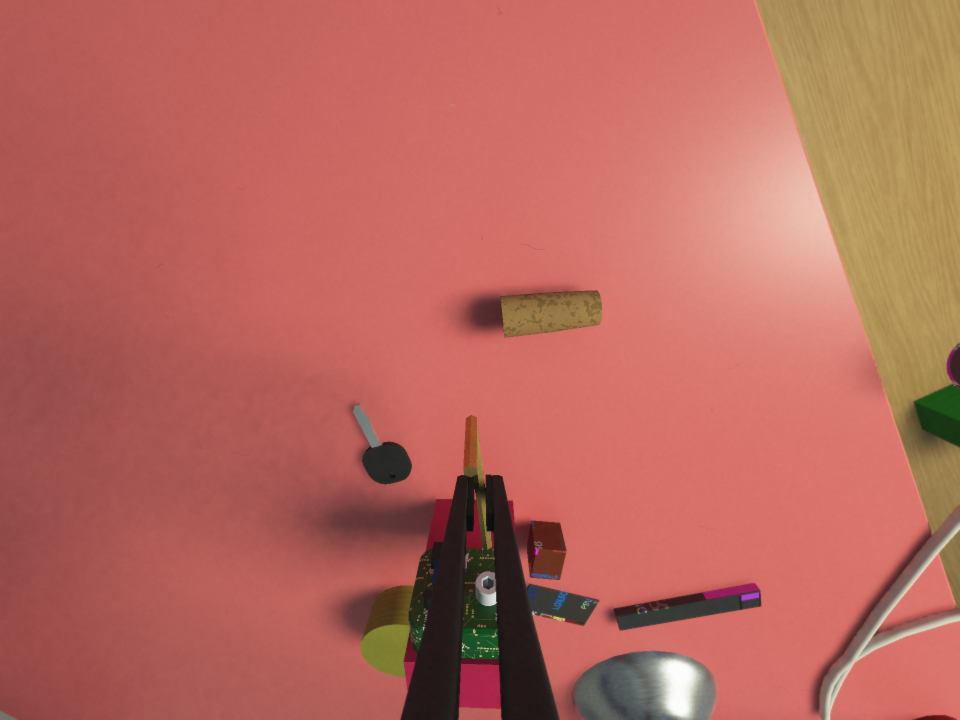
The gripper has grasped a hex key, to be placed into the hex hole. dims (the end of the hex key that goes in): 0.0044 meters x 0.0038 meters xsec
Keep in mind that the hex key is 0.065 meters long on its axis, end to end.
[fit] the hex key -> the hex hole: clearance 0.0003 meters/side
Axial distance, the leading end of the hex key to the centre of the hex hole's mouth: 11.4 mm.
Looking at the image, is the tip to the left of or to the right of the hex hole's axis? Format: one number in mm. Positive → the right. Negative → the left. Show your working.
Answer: Tip at (487, 545), hex hole at (488, 582)
Gap along the axis ≈ 11.4 mm
Pushed straight in, it lands at (487, 565)
Its miss has a component of 1.0 px to the left
Scale that way ≈ 2.39 px/mm
Offset = 1.0 / 2.39 = 0.4 mm
Final answer: -0.4

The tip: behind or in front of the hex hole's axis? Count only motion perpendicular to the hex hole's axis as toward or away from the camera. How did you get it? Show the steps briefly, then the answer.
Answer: Tip at (487, 545), hex hole at (488, 582)
Gap along the axis ≈ 11.4 mm
Pushed straight in, it lands at (487, 565)
Its miss has a component of 17.7 px away from the viewer
Scale that way ≈ 2.23 px/mm
Offset = 17.7 / 2.23 = 7.9 mm
Final answer: Behind

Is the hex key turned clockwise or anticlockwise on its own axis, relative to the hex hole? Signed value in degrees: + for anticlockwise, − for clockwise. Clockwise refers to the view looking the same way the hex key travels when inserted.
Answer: 2

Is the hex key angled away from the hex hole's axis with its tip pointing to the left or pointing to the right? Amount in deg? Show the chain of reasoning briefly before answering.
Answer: Tip at (487, 545)
50 mm back along its center line: (475, 452)
If it were straight, that would be at (488, 444)
The difference has a component of 12.5 px to the left
At about 2.78 px/mm, that's 12.5 / 2.78 = 4.5 mm
Its rear end leans asin(4.5 / 50) = 5° that way, so its tip points to the right
Final answer: 5° right

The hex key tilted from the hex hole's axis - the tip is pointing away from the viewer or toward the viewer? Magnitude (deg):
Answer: 5° away

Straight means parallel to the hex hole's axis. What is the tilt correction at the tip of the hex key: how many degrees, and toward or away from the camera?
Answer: 5° toward the camera

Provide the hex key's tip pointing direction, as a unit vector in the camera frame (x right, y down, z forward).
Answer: [0.09, 0.89, 0.44]

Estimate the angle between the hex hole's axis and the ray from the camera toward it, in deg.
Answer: 36

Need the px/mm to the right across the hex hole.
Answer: 2.5
